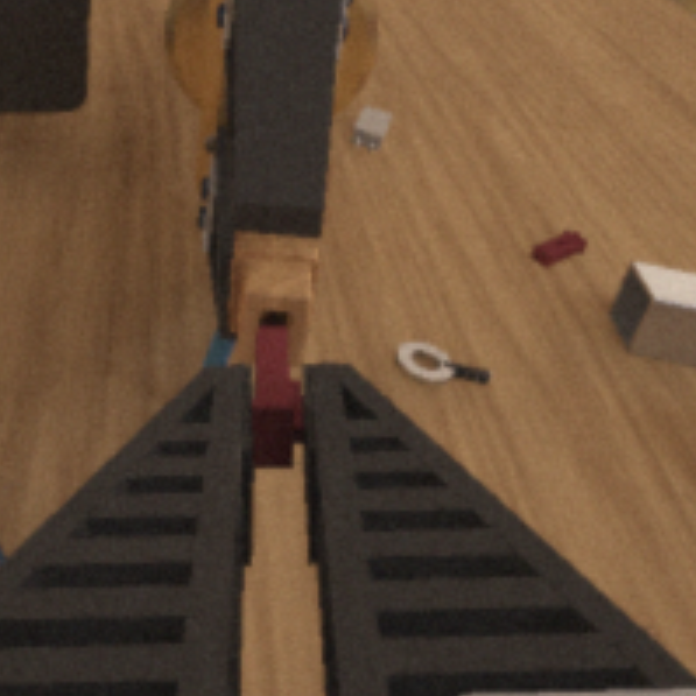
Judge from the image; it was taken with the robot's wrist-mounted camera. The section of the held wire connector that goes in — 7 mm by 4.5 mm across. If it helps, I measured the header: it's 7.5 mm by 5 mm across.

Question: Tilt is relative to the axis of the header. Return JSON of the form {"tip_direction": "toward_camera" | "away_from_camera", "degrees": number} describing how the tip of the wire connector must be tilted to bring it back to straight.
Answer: {"tip_direction": "toward_camera", "degrees": 7}
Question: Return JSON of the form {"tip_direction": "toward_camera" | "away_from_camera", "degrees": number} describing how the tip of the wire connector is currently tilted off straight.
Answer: {"tip_direction": "away_from_camera", "degrees": 7}
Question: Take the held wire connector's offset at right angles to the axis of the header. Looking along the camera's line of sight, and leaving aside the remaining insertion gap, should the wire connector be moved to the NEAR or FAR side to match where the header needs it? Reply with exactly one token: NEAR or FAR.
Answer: FAR
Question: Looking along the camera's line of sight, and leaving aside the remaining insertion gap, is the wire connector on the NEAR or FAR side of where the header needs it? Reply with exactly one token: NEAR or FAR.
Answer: NEAR
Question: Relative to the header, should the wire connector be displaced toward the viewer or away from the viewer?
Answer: Away from the viewer
